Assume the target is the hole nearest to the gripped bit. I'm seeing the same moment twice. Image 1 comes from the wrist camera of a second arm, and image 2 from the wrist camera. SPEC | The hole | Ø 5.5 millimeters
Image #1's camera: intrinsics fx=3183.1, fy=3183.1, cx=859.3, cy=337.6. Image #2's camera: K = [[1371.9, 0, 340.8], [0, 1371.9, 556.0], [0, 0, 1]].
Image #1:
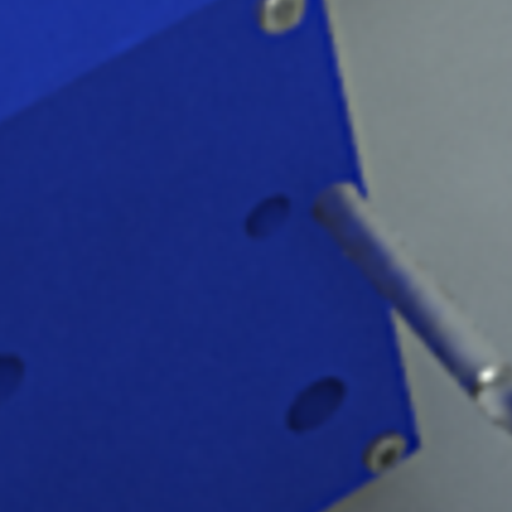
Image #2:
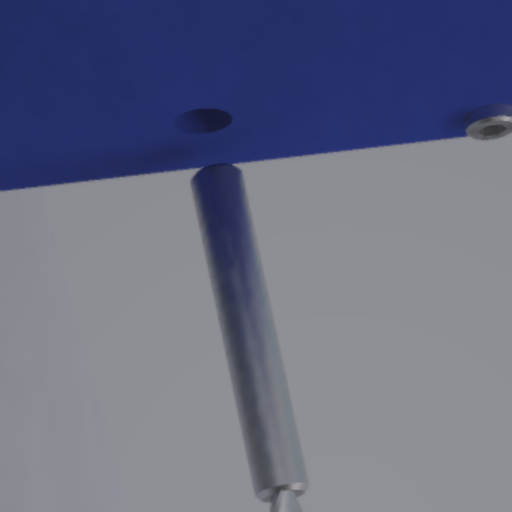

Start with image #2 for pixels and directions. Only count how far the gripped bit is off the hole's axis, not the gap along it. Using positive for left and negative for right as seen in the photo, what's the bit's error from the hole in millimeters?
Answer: -0.7 mm

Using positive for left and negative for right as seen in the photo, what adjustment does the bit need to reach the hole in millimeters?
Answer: +0.7 mm

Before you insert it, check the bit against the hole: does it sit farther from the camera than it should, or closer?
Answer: Farther

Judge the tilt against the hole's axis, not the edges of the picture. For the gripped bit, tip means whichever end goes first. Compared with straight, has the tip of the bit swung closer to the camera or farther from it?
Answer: farther

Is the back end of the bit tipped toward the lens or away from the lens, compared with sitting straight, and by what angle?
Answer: Toward the lens, 4°

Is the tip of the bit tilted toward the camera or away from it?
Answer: away

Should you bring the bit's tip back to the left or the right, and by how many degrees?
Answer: The right, 5°

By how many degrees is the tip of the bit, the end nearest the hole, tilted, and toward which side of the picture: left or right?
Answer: 5° to the left
